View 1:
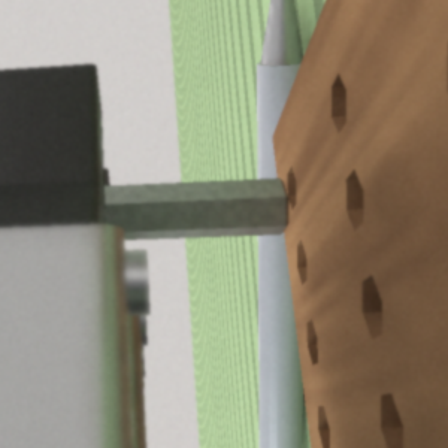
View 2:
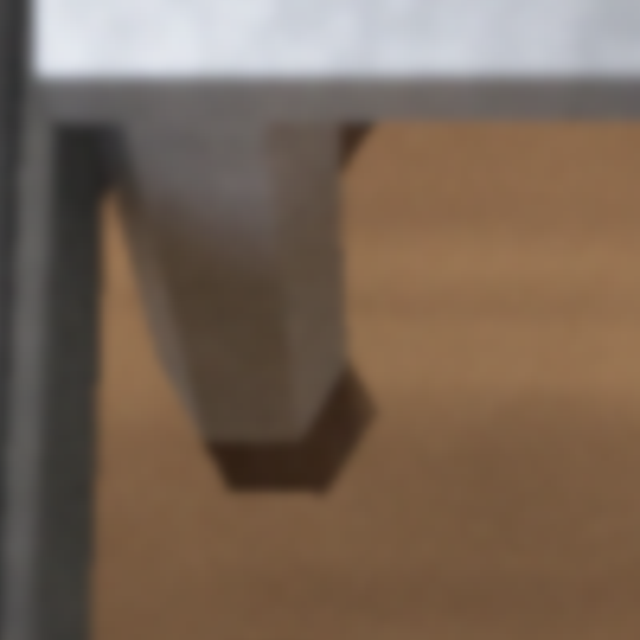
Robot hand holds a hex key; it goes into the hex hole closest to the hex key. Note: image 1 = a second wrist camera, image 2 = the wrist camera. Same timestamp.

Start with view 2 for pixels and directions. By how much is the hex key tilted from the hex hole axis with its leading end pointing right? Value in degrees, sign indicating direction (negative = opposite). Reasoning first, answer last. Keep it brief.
Leading end at (253, 362)
30 mm back along its center line: (207, 80)
If it were straight, that would be at (183, 80)
The difference has a component of 24.3 px right
At about 37.02 px/mm, that's 24.3 / 37.02 = 0.7 mm
Its rear end leans asin(0.7 / 30) = 1° that way, so its leading end points left
Answer: -1
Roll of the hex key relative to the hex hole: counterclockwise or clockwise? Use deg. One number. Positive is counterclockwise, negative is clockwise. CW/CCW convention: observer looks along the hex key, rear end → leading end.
1
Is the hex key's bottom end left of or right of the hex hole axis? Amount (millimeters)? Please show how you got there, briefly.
Leading end at (253, 362), hex hole at (281, 409)
Gap along the axis ≈ 7.9 mm
Pushed straight in, it lands at (265, 413)
Its miss has a component of 15.7 px left
Scale that way ≈ 25.8 px/mm
Offset = 15.7 / 25.8 = 0.6 mm
Answer: Left, 0.6 mm
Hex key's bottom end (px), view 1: (283, 206)
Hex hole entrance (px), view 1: (354, 200)
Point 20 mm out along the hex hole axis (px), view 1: (181, 208)
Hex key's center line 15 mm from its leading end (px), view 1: (157, 211)
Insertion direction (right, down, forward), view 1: [0.99, -0.05, -0.14]
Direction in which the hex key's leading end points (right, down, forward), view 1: [0.99, -0.05, -0.12]
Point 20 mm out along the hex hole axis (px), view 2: (248, 263)
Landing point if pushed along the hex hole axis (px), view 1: (353, 203)
